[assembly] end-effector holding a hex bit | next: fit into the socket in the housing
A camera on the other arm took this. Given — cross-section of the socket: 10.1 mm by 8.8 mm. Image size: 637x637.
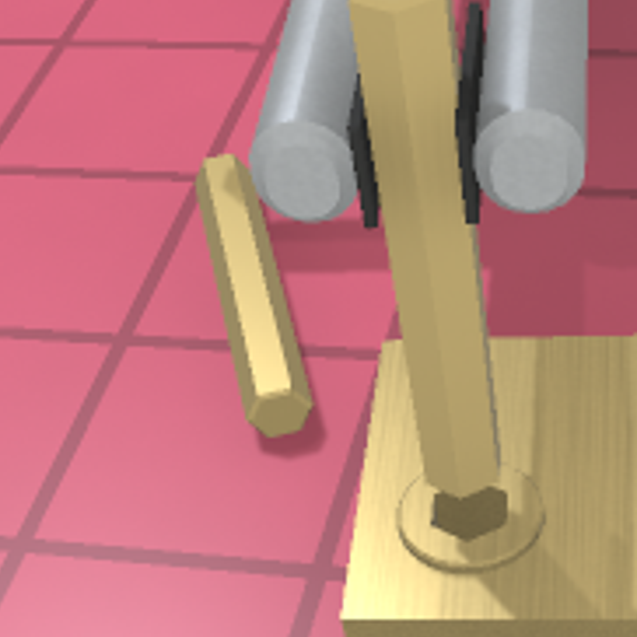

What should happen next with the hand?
It's lined up and straight, so slide it straight in.
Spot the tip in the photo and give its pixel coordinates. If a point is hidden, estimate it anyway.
[463, 471]
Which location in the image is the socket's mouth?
[469, 509]
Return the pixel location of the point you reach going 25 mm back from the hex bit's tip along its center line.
[441, 299]
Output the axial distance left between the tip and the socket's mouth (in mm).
6
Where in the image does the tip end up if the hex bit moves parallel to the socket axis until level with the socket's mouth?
[468, 510]
